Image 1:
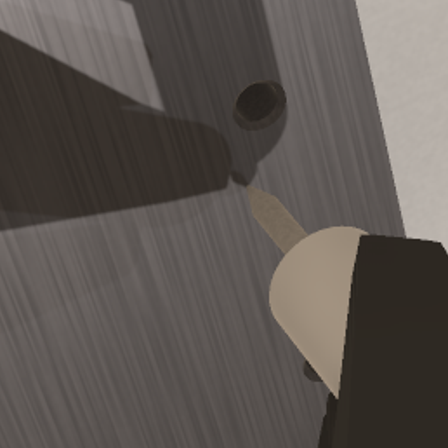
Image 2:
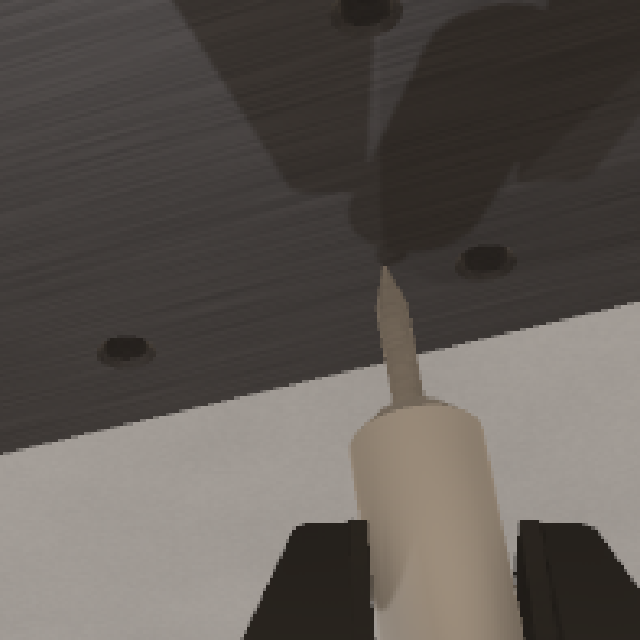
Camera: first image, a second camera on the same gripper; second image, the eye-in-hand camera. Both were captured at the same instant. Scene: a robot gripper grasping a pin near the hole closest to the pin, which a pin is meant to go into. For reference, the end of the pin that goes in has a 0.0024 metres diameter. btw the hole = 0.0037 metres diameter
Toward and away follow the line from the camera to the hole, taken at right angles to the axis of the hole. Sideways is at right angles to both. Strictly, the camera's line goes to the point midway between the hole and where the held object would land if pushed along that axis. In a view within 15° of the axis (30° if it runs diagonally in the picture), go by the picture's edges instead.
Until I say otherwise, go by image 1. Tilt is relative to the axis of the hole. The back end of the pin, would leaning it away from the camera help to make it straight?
Yes
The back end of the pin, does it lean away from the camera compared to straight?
No
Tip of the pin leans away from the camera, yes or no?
Yes
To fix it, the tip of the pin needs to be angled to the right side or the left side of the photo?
It needs to be angled to the right side.
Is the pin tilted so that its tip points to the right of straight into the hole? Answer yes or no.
no
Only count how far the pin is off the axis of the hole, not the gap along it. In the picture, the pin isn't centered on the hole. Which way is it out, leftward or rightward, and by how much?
Leftward, 4.8 mm
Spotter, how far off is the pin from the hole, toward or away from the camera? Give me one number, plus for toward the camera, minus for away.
-6.2 mm
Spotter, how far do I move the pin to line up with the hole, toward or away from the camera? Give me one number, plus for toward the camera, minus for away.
+6.2 mm
